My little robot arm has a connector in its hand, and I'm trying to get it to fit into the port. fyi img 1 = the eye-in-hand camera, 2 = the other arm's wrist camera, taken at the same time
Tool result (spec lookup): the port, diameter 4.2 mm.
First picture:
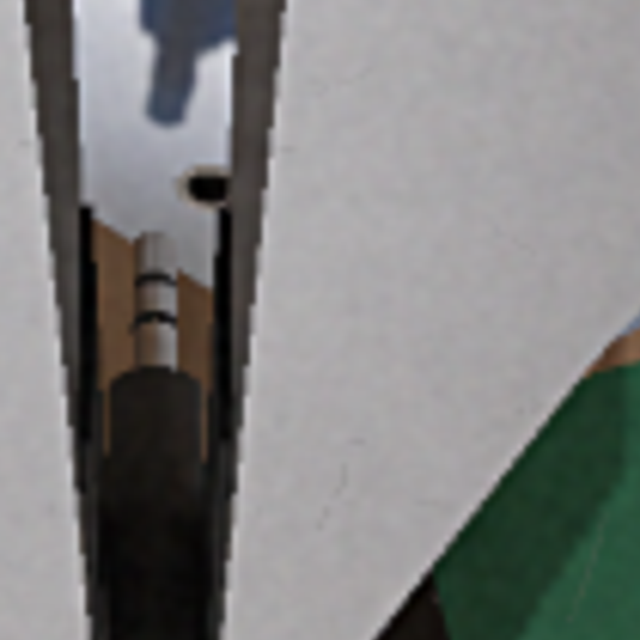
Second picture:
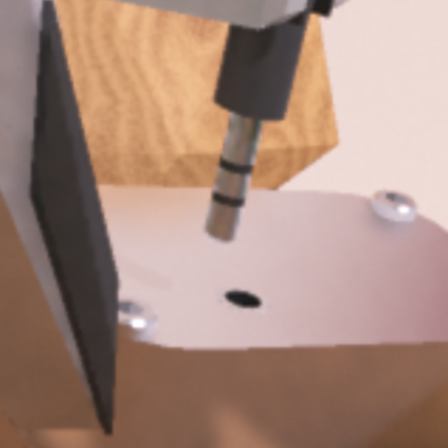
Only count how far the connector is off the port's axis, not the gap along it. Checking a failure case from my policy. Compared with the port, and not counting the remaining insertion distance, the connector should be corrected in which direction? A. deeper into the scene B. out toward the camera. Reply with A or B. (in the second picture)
A

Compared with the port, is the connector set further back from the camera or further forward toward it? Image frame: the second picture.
Further forward

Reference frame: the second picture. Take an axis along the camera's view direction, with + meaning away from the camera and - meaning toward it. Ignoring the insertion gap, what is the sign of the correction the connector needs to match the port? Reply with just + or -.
+

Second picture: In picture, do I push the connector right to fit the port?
Yes

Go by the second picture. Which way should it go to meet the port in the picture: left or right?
Right

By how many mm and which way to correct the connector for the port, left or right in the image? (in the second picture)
3.9 mm right

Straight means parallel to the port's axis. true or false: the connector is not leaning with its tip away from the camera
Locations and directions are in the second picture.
true

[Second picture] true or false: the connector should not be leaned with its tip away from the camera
false

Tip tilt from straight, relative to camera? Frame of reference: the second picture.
5° toward the camera.
